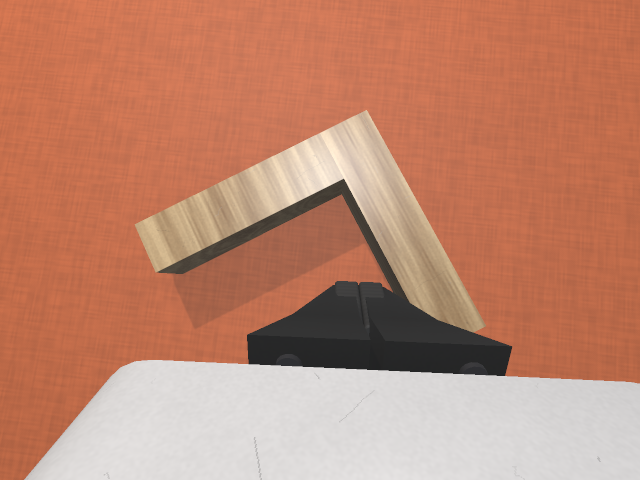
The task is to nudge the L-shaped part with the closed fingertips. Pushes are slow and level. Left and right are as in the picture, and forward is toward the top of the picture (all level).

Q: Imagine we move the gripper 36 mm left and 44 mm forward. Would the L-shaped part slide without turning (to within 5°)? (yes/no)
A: no

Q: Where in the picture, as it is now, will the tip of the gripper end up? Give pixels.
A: [258, 170]

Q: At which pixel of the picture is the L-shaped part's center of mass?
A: [325, 220]

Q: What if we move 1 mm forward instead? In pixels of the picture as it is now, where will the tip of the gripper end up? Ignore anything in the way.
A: [357, 291]

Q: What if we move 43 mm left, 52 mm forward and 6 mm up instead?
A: [235, 144]

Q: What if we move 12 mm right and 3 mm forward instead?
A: [391, 282]

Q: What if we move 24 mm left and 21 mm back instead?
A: [287, 356]

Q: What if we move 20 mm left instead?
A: [299, 292]
